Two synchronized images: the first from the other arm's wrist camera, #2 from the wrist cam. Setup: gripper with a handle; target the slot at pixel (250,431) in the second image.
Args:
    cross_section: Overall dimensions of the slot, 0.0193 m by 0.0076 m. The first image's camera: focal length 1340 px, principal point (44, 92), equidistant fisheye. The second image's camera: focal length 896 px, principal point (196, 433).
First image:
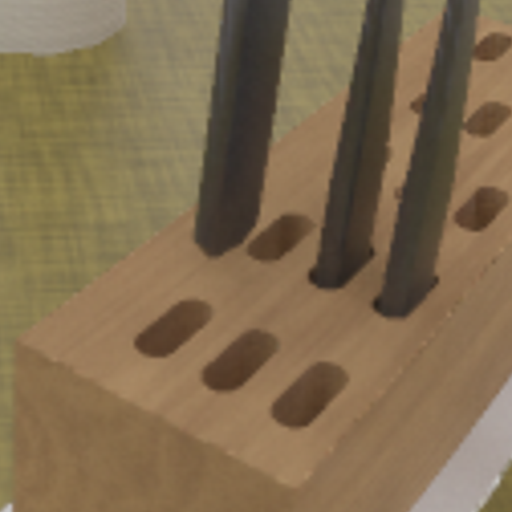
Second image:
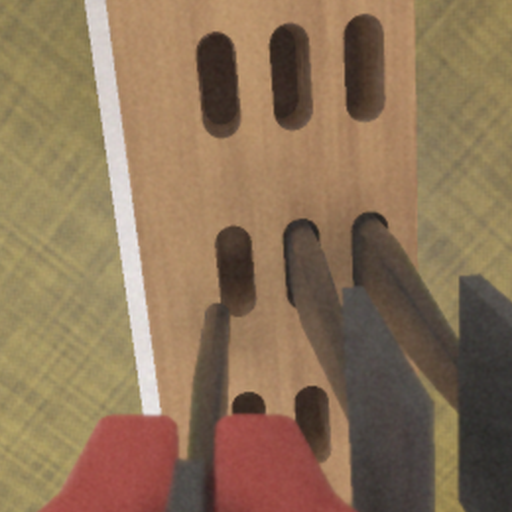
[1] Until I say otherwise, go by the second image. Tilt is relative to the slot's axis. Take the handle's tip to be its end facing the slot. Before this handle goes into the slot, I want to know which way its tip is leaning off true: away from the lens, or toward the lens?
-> Away from the lens
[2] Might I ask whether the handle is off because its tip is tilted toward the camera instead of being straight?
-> No
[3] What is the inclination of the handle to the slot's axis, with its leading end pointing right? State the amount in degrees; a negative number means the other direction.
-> 1
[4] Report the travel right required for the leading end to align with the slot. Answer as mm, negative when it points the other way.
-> 6
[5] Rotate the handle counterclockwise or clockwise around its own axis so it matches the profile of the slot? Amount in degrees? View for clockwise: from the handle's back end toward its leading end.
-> 6 deg counterclockwise
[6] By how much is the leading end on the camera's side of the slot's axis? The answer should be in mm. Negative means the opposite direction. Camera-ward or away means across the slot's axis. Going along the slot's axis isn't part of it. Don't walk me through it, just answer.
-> 23
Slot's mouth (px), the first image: (175, 327)
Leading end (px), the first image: (223, 247)
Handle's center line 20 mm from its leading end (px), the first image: (237, 154)
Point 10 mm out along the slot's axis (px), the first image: (179, 282)
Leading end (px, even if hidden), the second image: (217, 338)
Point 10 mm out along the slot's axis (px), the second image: (252, 450)
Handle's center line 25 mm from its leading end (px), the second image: (214, 368)
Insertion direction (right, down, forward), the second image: [0.02, -0.40, 0.92]
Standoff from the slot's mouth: 2 mm
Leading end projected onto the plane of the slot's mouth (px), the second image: (217, 335)
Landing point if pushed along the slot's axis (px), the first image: (222, 257)
